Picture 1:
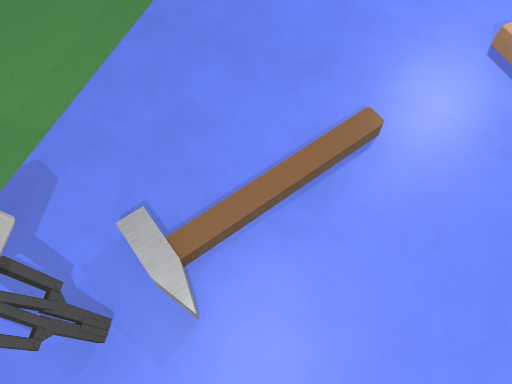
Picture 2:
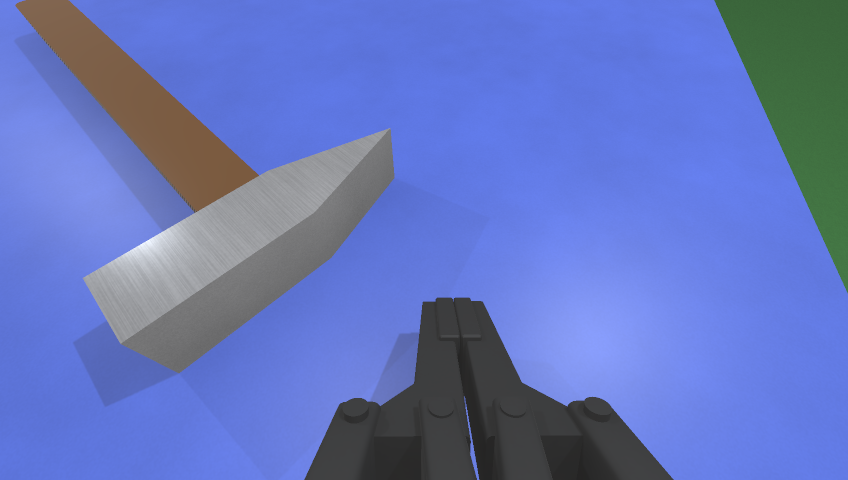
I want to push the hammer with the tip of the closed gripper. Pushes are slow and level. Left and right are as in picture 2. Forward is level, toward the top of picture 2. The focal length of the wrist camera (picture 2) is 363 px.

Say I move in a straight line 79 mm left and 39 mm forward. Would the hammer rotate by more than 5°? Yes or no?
No

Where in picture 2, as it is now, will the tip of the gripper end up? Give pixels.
(235, 222)

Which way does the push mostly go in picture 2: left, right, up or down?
left

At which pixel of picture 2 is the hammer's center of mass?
(235, 217)

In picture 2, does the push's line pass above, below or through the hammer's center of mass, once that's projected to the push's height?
Through it

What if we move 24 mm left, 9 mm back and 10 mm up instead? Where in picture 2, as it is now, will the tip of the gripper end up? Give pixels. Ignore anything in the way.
(369, 339)

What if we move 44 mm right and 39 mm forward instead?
(564, 224)

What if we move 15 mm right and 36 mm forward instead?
(487, 231)
